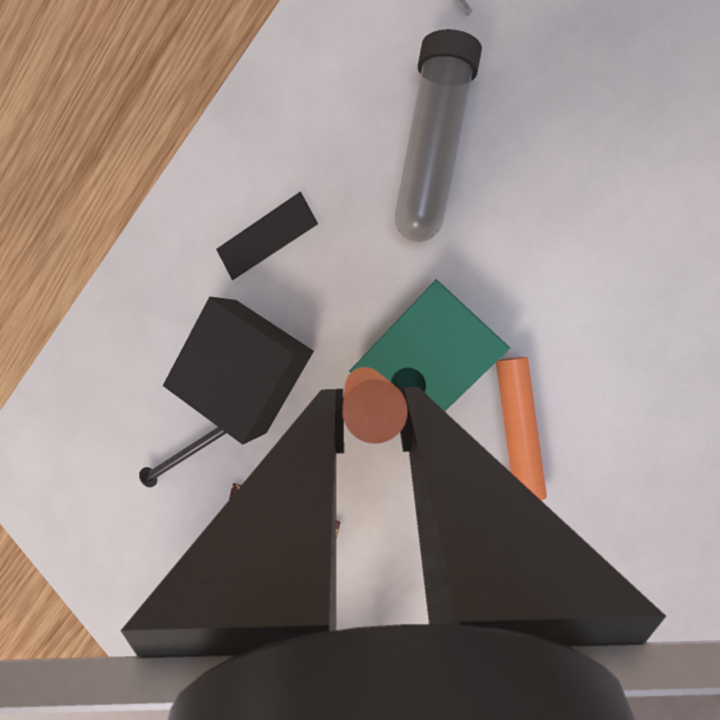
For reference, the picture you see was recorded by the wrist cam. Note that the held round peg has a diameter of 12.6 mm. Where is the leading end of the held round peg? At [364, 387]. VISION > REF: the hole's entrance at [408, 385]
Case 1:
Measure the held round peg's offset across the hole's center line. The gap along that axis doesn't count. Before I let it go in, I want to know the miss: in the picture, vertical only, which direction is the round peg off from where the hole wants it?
Up

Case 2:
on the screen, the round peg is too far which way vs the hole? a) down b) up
b

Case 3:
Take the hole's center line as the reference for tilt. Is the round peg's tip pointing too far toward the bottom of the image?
Yes

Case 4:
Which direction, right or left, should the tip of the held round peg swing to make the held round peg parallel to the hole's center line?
Right

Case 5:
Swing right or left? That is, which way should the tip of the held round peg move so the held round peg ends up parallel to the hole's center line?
Right

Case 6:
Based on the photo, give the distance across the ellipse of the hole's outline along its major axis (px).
36

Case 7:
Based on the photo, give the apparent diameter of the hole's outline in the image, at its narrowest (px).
35

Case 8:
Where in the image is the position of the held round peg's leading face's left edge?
[344, 387]

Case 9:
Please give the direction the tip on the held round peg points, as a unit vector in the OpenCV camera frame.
[-0.01, 0.00, 1.00]

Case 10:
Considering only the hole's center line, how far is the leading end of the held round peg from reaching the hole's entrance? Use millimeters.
Hard to tell when looking along the axis: roughly 29 to 50 mm. A look from the side would settle it.

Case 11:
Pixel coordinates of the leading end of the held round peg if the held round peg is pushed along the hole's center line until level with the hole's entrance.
[391, 374]

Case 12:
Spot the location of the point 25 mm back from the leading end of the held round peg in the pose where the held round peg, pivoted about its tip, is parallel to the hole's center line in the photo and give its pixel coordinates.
[342, 398]
